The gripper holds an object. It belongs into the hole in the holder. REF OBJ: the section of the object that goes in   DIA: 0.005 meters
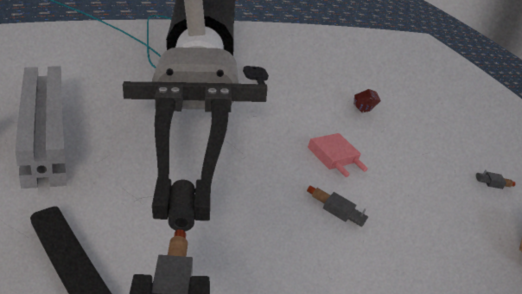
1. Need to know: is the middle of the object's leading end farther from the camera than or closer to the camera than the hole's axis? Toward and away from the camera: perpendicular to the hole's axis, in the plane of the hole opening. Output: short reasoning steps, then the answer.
Tip at (180, 233), hole at (181, 223)
Gap along the axis ≈ 8.1 mm
Pushed straight in, it lands at (181, 220)
Its miss has a component of 2.6 px closer to the camera
Scale that way ≈ 1.71 px/mm
Offset = 2.6 / 1.71 = 1.5 mm
Final answer: closer

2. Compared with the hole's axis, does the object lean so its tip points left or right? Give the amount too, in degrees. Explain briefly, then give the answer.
Tip at (180, 233)
30 mm back along its center line: (171, 290)
If it were straight, that would be at (177, 290)
The difference has a component of 5.8 px left
At about 2.78 px/mm, that's 5.8 / 2.78 = 2.1 mm
Its rear end leans asin(2.1 / 30) = 4° that way, so its tip points right
Final answer: 4 degrees right
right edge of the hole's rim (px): (187, 223)
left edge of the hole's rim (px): (174, 222)
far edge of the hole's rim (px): (180, 227)
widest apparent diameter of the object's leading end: 12 px
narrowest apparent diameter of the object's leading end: 9 px
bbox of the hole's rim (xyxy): [174, 218, 187, 227]
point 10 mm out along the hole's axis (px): (180, 239)
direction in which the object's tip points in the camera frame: [0.03, -0.49, 0.87]
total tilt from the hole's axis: 4 degrees
